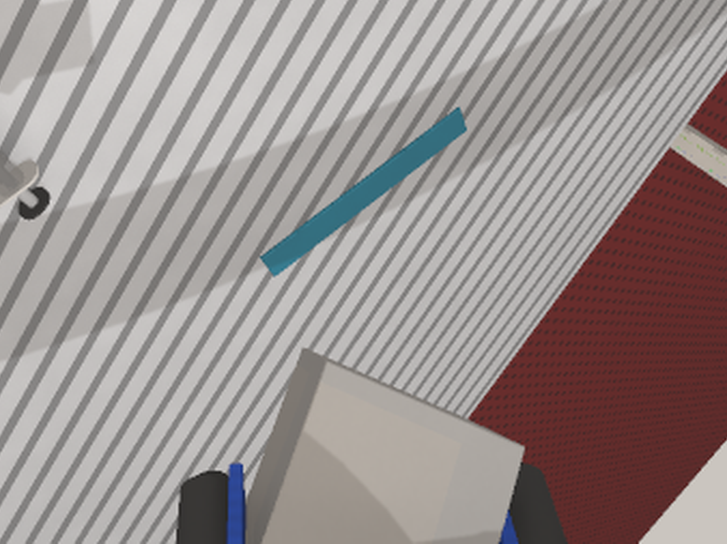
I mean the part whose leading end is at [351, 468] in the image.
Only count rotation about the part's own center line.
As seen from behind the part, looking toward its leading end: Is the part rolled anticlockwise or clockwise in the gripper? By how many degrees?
24.3 degrees clockwise
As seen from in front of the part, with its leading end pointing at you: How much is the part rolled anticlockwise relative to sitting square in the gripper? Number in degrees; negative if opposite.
+24.3
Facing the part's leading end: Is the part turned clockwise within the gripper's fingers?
No
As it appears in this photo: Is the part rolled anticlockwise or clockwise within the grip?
Clockwise
